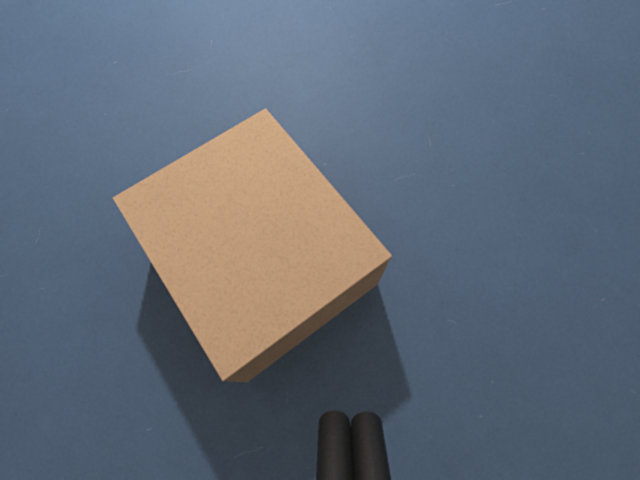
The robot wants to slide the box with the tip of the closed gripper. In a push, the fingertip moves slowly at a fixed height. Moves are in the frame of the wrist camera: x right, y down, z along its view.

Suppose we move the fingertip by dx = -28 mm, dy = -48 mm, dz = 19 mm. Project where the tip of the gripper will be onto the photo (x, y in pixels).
(286, 301)

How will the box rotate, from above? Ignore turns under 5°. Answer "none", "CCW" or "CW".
none

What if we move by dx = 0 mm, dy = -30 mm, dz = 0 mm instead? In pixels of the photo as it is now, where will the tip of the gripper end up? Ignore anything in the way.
(350, 353)

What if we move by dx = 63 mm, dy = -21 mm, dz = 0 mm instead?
(504, 375)

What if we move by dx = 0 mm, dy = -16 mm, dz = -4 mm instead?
(350, 391)
